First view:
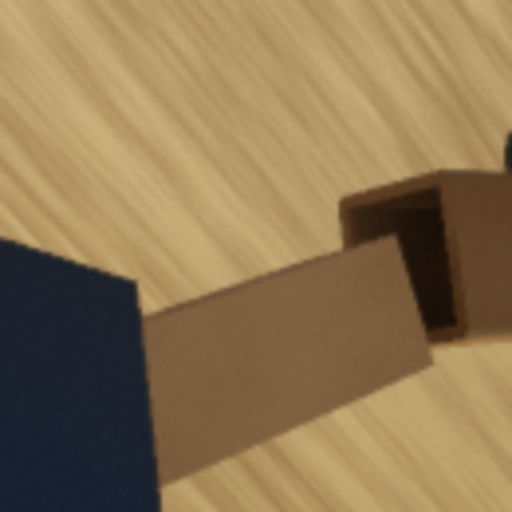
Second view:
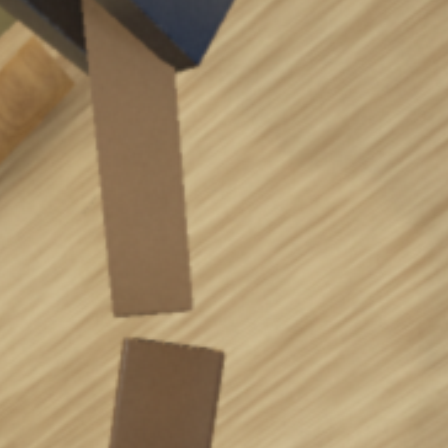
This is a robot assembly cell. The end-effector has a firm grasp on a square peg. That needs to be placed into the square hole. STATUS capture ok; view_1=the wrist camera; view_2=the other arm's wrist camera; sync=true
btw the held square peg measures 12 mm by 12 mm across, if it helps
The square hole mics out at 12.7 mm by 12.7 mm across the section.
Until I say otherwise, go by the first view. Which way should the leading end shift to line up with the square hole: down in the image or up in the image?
Up

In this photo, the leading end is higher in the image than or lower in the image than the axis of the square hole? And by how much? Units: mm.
4 mm lower

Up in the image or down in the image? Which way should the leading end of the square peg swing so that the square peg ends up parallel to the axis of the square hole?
Down

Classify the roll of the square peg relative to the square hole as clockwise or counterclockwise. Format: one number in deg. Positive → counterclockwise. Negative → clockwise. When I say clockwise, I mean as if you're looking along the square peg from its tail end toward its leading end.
2.0

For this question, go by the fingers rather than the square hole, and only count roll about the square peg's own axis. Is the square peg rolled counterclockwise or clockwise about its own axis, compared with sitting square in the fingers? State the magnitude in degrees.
27.4° clockwise

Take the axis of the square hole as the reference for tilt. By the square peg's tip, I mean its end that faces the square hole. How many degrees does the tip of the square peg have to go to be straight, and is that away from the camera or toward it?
5.5°, toward the camera

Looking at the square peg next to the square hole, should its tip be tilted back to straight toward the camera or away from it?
Its tip should be tilted back toward the camera.
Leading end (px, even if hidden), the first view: [370, 309]
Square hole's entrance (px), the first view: [400, 265]
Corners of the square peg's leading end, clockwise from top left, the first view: [311, 263], [396, 239], [432, 359], [346, 375]
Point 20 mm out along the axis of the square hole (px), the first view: [228, 272]
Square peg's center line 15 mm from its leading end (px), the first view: [255, 355]
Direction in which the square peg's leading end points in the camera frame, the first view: [0.77, -0.25, 0.59]
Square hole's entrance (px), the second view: [174, 344]
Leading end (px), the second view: [153, 312]
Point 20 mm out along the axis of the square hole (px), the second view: [192, 213]
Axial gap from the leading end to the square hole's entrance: 4 mm
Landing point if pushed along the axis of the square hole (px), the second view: [149, 340]
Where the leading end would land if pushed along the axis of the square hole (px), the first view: [405, 307]
